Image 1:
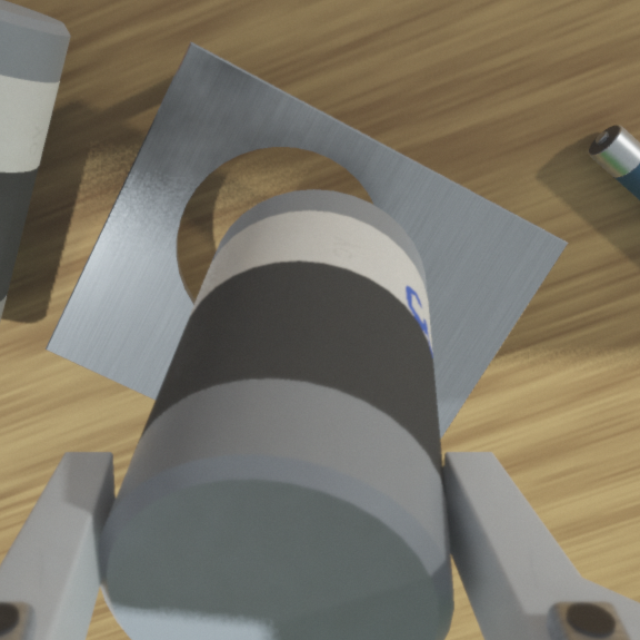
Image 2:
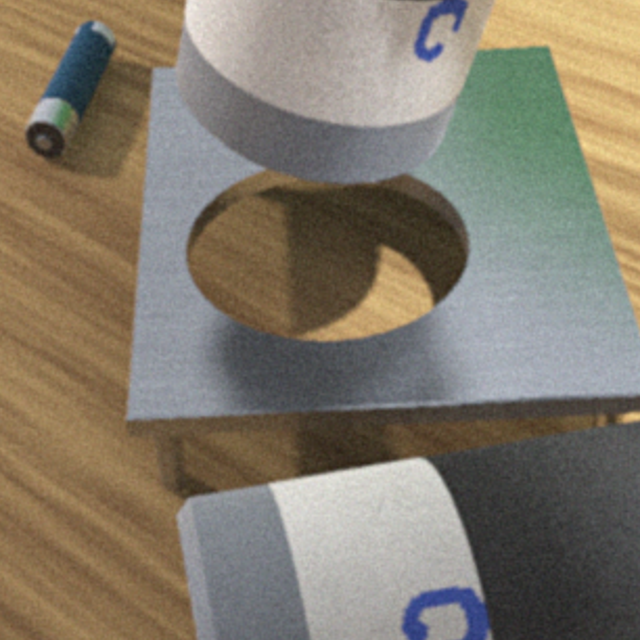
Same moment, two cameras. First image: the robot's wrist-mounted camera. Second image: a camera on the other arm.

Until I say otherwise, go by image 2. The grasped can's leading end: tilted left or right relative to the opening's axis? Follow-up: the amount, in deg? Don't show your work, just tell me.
Left, 14 deg
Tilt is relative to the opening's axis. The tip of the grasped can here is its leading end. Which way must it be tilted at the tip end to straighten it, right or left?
right
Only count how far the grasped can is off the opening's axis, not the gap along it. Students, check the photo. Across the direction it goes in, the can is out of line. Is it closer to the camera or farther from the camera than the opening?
Farther
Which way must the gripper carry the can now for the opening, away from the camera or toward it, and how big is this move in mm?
Toward the camera, 7.0 mm.
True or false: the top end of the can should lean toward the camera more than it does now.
False
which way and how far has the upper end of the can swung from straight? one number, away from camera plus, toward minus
-2°
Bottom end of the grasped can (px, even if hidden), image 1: (317, 285)
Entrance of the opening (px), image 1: (279, 251)
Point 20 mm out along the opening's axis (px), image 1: (283, 273)
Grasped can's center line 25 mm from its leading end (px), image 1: (307, 347)
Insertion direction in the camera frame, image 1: [0.00, -0.29, 0.96]
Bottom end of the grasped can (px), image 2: (309, 102)
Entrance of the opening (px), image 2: (326, 243)
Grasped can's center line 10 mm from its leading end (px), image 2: (323, 51)
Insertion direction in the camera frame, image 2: [0.06, 0.65, 0.76]
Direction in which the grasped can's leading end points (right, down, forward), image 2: [-0.19, 0.61, 0.77]
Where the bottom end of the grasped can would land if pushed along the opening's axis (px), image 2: (312, 219)
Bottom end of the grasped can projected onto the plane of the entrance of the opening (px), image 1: (309, 255)
